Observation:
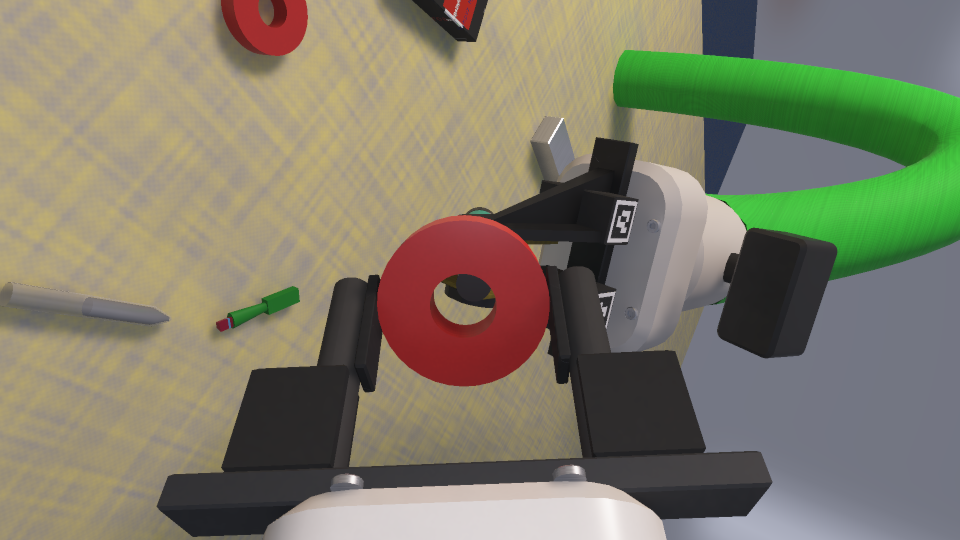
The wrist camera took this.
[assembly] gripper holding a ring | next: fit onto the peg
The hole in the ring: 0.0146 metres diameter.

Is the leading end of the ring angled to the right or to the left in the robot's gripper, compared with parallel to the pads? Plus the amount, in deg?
0 deg

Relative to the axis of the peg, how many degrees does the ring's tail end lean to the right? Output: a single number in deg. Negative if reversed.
0

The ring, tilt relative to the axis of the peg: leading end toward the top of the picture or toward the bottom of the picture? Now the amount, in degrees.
0 deg
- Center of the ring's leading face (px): (464, 295)
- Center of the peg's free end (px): (473, 284)
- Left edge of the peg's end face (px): (456, 284)
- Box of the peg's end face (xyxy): [456, 267, 491, 301]
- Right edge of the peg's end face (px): (491, 284)
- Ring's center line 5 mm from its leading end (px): (464, 301)
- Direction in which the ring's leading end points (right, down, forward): [0.01, -0.22, 0.97]

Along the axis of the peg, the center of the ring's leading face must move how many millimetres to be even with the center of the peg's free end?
Unclear when looking along the axis: probably 8 to 24 mm. A look from the side would help.
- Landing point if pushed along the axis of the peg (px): (466, 283)
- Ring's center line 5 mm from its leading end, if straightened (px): (464, 301)
